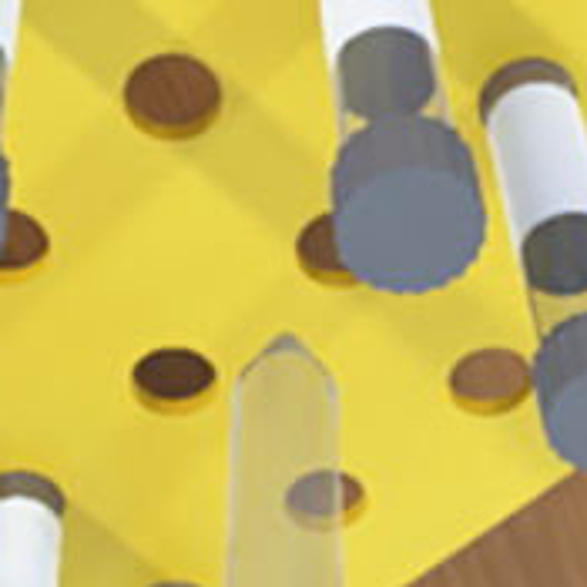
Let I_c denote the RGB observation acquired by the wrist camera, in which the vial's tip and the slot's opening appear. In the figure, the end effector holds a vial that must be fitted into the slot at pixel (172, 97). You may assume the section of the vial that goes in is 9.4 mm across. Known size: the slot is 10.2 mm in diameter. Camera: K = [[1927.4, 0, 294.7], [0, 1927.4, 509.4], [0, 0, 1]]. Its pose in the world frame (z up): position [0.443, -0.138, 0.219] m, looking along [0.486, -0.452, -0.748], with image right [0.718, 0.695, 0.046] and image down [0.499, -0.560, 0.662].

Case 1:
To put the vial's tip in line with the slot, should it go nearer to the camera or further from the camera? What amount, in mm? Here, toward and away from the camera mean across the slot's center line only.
Nearer, 9 mm

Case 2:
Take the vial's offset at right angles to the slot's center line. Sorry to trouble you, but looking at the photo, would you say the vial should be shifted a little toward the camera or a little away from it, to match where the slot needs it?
toward

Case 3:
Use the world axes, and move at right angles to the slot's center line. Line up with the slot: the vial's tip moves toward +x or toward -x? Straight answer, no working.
-x

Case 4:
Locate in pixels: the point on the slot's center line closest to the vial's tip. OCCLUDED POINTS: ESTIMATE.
[172, 261]

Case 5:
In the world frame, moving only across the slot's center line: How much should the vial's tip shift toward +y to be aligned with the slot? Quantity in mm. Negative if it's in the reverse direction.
0

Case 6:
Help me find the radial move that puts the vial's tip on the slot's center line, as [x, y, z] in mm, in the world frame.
[-14.0, -0.4, 0.0]

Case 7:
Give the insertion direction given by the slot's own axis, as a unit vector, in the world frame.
[0.00, 0.00, -1.00]

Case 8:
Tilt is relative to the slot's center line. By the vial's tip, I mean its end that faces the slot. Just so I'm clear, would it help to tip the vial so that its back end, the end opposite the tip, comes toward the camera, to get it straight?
No

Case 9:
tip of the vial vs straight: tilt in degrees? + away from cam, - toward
+2°

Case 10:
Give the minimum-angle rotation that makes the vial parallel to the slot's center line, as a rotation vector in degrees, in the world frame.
[0, 3, 0]

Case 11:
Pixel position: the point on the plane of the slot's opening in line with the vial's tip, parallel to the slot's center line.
[273, 174]

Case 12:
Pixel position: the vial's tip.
[285, 341]

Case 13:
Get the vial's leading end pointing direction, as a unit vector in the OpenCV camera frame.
[0.00, -0.64, 0.77]

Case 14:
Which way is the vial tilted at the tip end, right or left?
Right

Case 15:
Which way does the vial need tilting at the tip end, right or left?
Left

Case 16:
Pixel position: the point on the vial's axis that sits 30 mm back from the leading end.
[284, 548]
